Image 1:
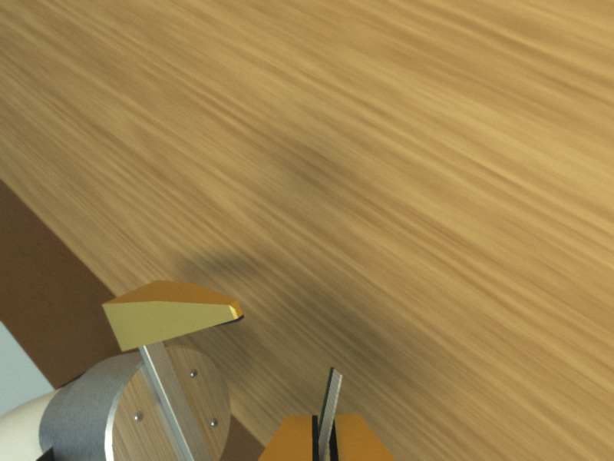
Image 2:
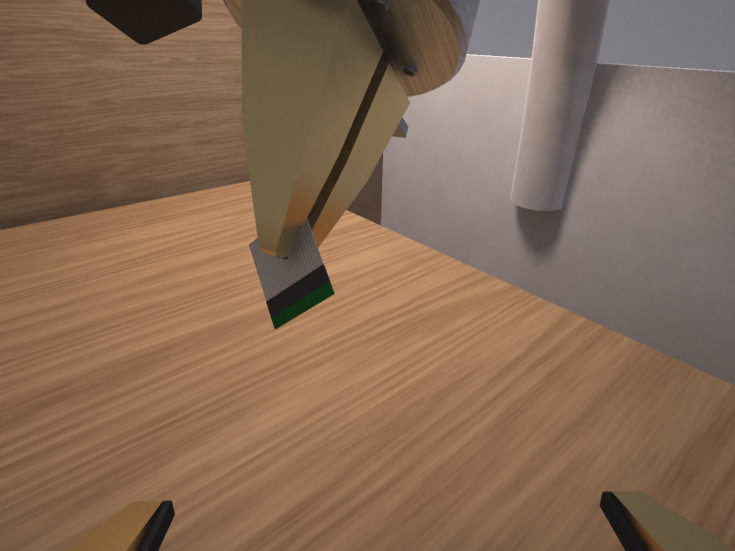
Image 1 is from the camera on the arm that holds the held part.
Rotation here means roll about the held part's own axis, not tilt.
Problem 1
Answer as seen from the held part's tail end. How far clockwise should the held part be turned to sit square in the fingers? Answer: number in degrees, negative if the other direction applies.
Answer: -15

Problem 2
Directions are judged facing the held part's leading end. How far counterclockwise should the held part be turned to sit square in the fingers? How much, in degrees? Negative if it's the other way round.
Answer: -15

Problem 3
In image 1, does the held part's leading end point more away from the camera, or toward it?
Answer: away
